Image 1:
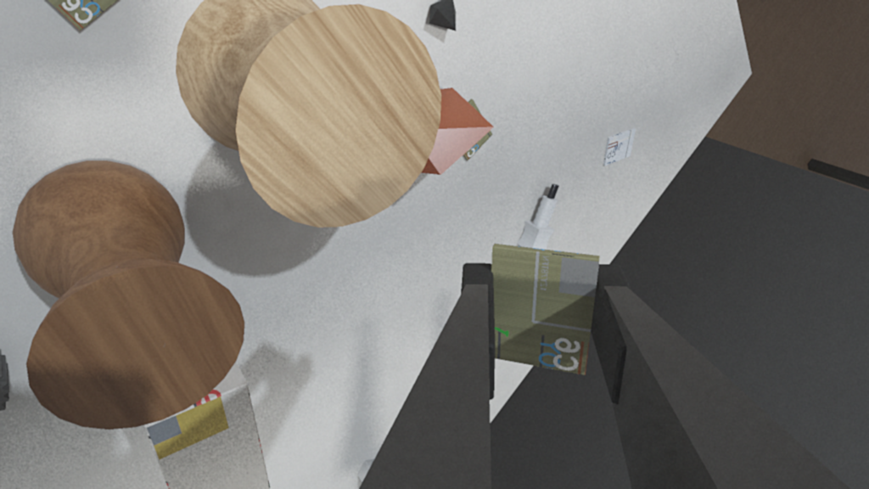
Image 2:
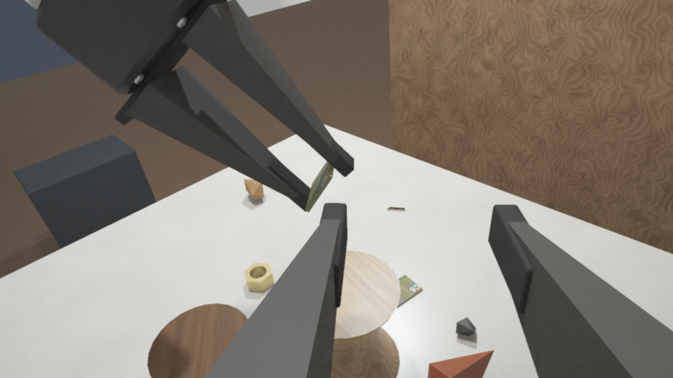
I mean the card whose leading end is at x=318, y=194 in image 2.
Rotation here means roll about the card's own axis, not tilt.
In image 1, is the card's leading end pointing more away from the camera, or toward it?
Away
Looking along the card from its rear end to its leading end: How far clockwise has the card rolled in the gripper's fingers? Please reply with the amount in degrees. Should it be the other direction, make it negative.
13
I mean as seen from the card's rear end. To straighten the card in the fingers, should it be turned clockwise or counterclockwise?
Counterclockwise
